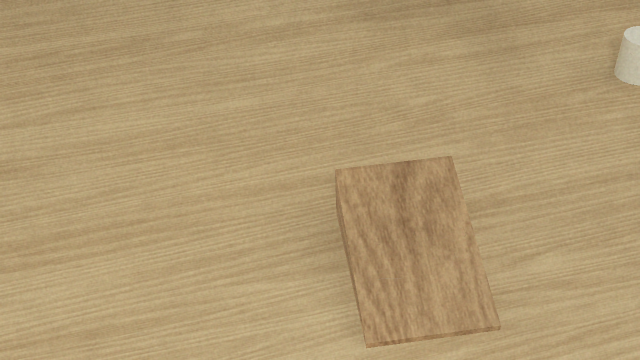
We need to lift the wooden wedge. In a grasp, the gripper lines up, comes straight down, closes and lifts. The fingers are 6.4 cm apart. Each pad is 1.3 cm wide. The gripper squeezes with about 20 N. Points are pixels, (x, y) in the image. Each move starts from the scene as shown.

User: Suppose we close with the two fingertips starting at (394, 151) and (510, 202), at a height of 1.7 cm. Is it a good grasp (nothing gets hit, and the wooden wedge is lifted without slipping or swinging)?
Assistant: No.

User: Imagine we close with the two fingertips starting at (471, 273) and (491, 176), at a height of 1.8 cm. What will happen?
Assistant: It slips out as the fingers close.
